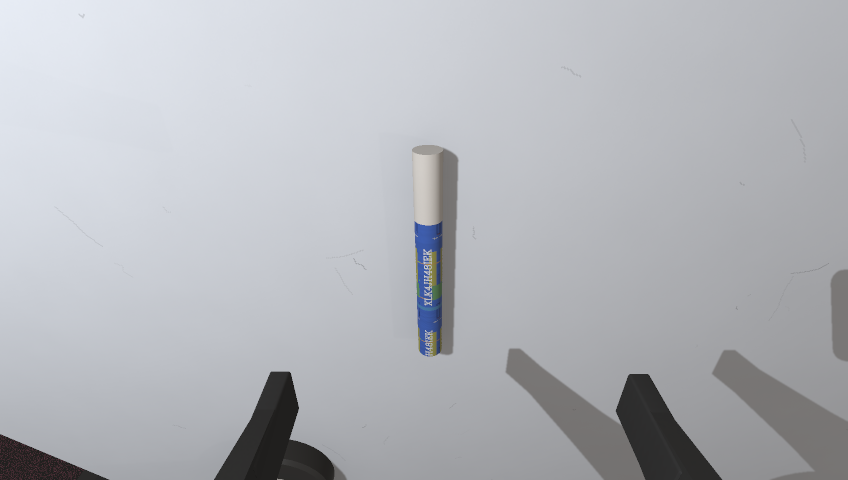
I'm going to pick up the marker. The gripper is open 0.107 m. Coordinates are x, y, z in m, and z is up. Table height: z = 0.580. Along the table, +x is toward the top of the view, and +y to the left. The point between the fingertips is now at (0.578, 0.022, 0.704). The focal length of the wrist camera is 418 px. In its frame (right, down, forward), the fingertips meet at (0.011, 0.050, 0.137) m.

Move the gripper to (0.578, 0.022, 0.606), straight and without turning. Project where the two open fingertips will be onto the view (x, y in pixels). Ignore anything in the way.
(346, 239) and (547, 240)

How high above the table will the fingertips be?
0.026 m

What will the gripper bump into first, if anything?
Nothing

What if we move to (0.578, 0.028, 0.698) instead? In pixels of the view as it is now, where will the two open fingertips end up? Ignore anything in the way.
(282, 374) and (595, 376)

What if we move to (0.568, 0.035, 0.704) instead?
(262, 410) and (575, 413)
